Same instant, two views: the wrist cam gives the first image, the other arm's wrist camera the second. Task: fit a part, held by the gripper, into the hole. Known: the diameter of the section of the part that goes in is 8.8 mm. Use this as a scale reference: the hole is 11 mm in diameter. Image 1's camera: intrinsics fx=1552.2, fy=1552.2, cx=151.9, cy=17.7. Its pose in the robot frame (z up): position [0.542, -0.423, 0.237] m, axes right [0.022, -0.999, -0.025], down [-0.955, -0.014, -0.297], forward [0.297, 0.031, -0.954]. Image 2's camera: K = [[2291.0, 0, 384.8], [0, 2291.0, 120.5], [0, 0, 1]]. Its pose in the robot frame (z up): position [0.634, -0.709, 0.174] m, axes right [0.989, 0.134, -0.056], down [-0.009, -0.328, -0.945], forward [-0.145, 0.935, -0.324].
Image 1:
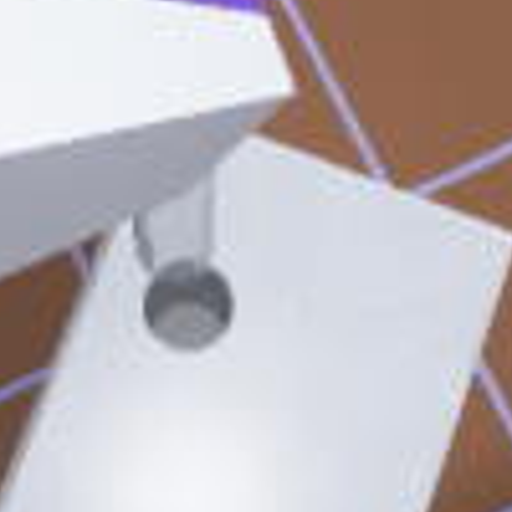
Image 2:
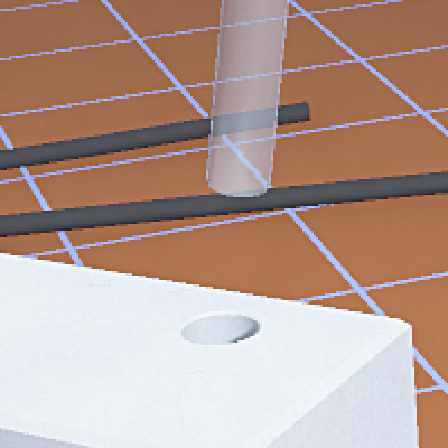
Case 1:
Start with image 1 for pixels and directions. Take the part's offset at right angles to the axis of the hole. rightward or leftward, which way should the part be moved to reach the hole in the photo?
rightward
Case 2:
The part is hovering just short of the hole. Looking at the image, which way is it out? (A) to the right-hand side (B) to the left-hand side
B
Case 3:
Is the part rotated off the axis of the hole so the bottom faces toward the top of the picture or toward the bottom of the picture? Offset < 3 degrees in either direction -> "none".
down
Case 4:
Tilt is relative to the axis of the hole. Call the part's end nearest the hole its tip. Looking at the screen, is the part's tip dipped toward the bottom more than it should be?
Yes
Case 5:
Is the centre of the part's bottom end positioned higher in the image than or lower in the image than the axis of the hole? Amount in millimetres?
higher, 3.9 mm
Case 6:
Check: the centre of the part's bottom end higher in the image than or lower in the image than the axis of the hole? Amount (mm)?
higher, 3.9 mm
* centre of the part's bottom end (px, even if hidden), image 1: [175, 247]
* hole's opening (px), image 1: [187, 305]
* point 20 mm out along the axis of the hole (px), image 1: [186, 283]
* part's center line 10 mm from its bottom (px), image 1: [174, 216]
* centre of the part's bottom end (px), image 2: [237, 185]
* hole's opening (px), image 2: [220, 327]
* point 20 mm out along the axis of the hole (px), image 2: [208, 193]
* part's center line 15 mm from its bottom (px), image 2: [247, 83]
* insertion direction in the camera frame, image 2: [0.06, 0.94, 0.32]
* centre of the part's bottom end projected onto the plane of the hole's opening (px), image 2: [249, 323]
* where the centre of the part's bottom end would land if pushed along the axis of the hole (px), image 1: [176, 273]
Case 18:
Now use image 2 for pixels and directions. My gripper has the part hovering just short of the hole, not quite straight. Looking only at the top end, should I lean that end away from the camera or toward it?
Away from the camera.
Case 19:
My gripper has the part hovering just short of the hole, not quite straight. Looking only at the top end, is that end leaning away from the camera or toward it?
Toward the camera.
